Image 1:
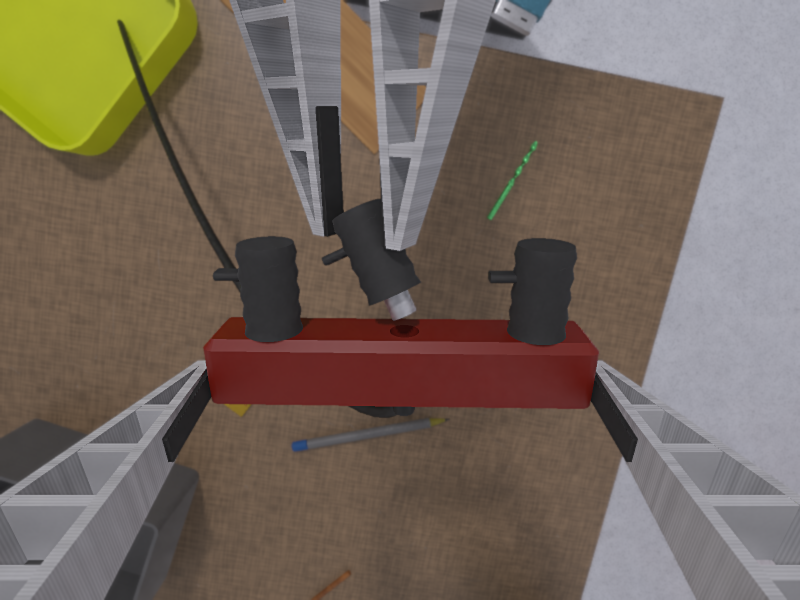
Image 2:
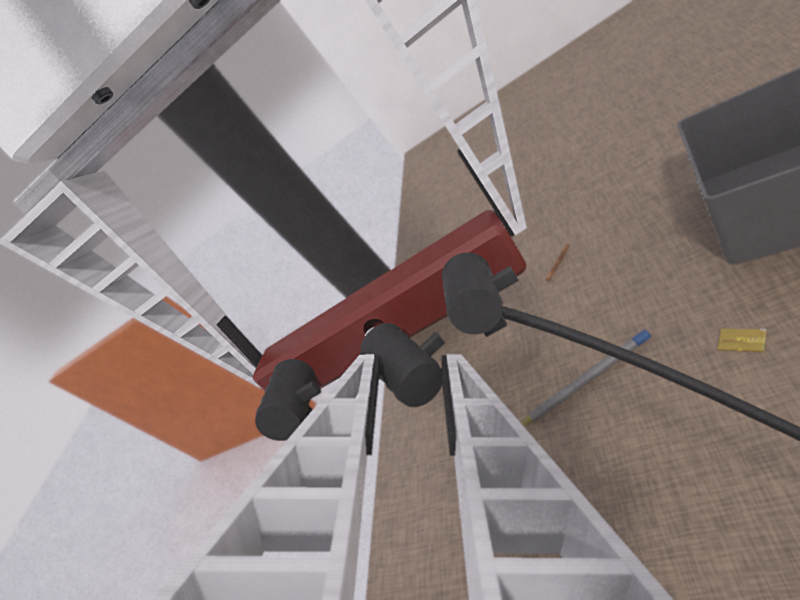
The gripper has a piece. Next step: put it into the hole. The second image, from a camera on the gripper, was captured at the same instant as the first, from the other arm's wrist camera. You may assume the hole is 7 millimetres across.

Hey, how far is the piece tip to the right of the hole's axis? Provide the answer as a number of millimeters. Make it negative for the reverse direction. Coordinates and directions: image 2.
0
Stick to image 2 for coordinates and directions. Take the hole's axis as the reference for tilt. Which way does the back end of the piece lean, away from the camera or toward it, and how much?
Toward the camera, 5 degrees.
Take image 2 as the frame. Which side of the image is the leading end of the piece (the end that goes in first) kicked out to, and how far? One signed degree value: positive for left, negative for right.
29°
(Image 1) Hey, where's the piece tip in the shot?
(404, 315)
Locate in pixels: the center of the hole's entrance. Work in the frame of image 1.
(404, 331)
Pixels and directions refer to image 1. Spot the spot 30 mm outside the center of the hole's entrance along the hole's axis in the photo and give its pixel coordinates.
(405, 203)
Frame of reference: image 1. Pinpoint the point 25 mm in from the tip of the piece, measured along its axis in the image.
(359, 216)
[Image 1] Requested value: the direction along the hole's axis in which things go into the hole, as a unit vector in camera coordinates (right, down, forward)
[0.00, 0.93, 0.37]
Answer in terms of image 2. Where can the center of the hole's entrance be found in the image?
(375, 329)
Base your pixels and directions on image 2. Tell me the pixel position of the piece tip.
(373, 336)
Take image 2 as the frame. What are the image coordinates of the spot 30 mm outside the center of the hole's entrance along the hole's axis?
(367, 394)
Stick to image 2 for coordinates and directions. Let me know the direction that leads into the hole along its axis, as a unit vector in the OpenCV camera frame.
[0.02, -0.46, 0.89]
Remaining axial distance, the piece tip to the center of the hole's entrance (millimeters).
4 mm
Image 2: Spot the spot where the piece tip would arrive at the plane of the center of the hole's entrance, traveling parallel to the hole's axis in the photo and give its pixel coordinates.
(374, 328)
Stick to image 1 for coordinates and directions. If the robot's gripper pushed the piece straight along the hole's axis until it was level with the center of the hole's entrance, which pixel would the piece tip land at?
(404, 331)
